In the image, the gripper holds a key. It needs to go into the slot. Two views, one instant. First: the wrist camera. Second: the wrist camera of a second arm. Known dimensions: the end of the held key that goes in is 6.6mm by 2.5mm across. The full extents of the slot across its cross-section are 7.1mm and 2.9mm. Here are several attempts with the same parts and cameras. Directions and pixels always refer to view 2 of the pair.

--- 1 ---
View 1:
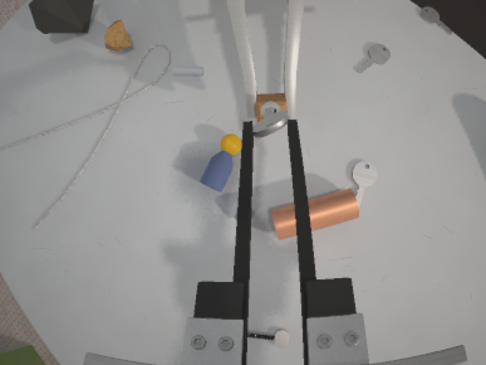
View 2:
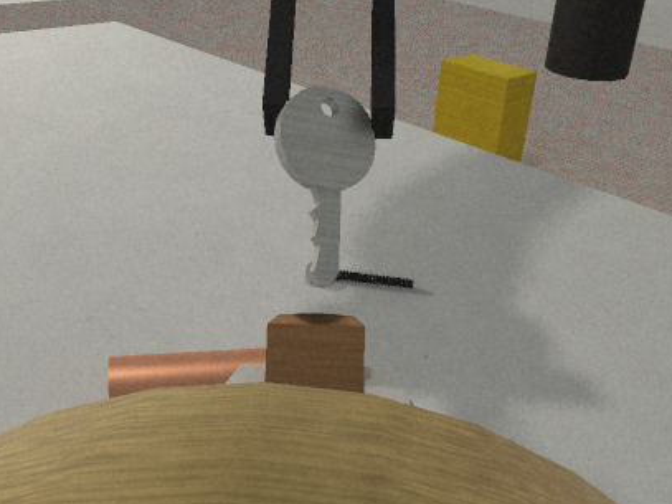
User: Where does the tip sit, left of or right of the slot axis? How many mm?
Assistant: Right, 0.2 mm
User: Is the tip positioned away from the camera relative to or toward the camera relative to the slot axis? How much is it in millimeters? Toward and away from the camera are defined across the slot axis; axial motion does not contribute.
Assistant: Toward, 2.7 mm
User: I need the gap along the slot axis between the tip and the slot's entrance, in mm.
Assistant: 5.8 mm

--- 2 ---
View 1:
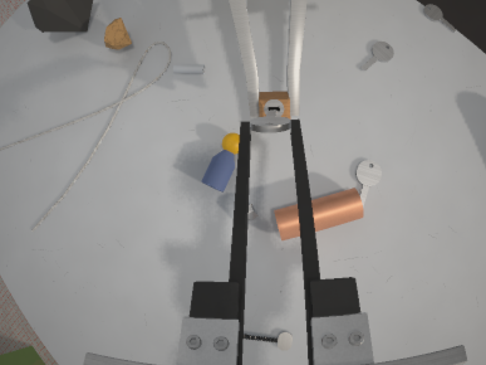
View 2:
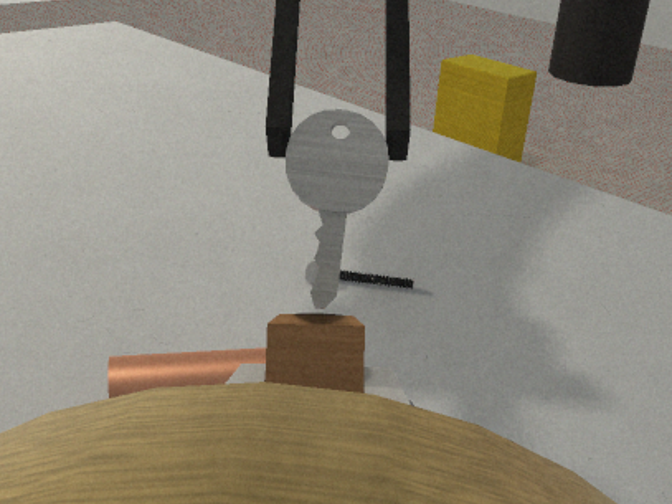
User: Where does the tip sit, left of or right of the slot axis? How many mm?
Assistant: 0.0 mm
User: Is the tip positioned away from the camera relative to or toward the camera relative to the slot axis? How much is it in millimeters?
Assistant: Away, 1.2 mm
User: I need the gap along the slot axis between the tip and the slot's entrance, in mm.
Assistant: 2.0 mm

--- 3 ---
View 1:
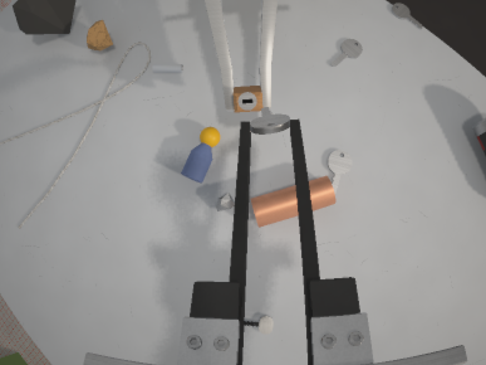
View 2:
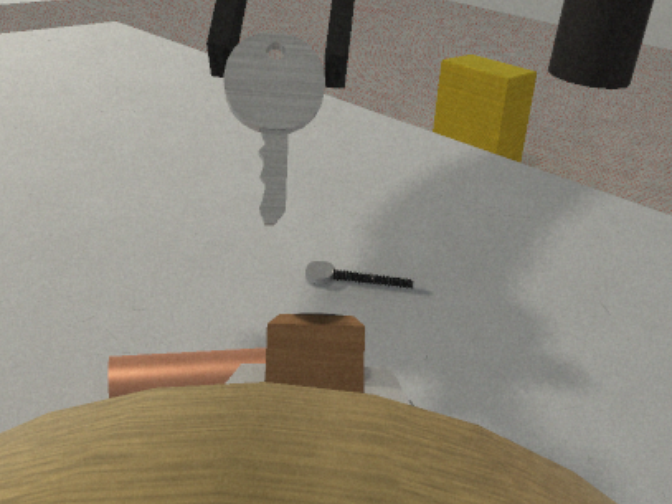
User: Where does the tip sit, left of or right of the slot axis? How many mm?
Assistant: Left, 11.1 mm
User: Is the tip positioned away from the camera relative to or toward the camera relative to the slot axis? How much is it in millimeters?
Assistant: Away, 1.8 mm
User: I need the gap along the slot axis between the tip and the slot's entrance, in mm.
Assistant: 19.5 mm

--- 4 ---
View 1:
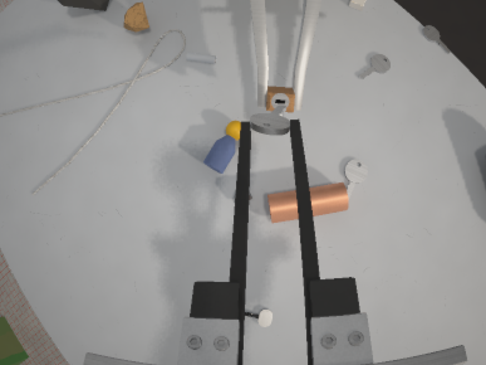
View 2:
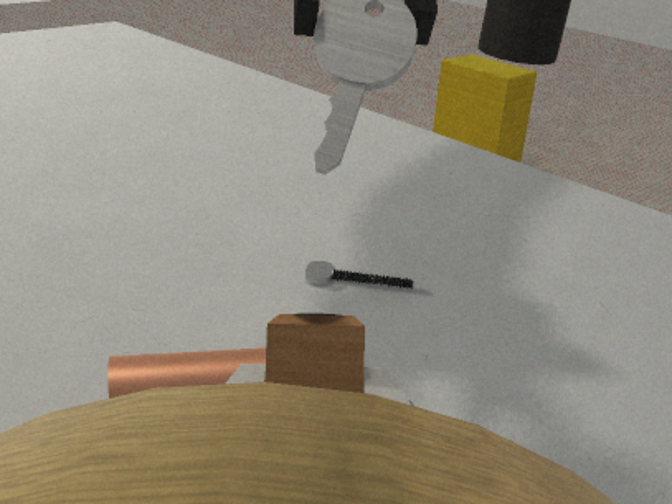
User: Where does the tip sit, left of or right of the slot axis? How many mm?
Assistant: Left, 0.7 mm
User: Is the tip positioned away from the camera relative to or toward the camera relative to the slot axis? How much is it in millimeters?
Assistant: Toward, 3.4 mm
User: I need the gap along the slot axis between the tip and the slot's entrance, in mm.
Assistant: 29.9 mm
